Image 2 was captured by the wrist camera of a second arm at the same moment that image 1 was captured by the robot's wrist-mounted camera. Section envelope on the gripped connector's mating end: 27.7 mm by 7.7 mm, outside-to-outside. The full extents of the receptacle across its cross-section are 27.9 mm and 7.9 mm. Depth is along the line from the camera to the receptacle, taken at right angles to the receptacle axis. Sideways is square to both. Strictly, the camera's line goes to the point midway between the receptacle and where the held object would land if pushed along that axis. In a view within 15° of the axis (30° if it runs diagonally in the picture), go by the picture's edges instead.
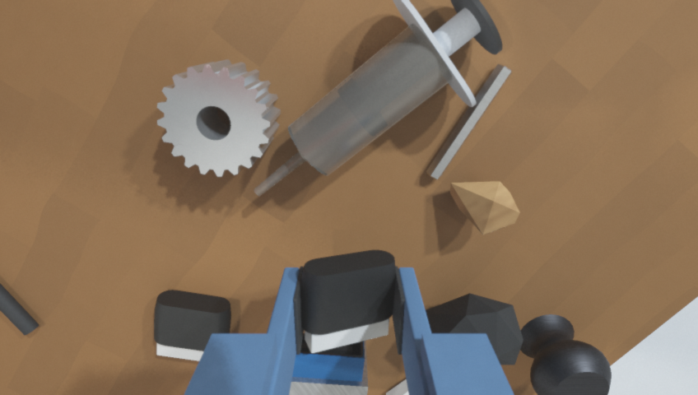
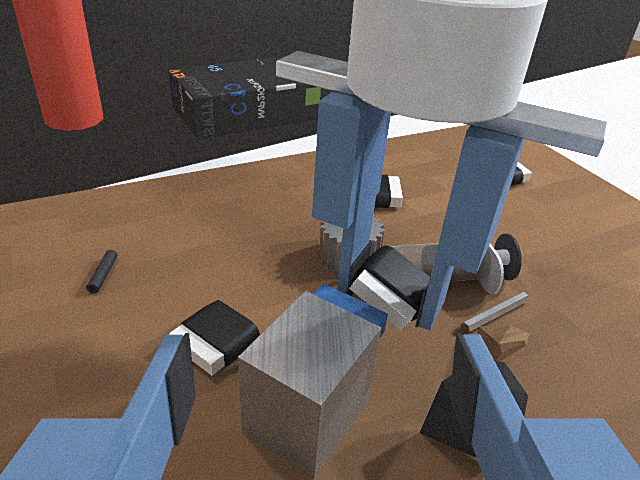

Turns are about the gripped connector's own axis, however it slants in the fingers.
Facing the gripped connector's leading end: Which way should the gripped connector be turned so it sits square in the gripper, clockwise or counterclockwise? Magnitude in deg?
22° counterclockwise
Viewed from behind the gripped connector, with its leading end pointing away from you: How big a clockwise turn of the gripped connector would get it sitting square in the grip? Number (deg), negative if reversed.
22
